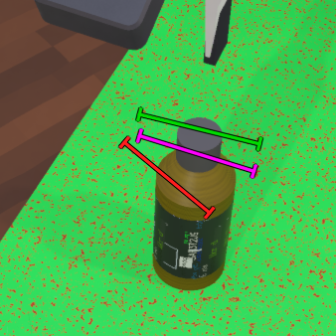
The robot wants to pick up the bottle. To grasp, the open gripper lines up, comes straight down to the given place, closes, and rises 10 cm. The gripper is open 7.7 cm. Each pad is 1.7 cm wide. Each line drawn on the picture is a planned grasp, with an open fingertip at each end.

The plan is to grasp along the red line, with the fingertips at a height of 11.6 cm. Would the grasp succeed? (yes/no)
no
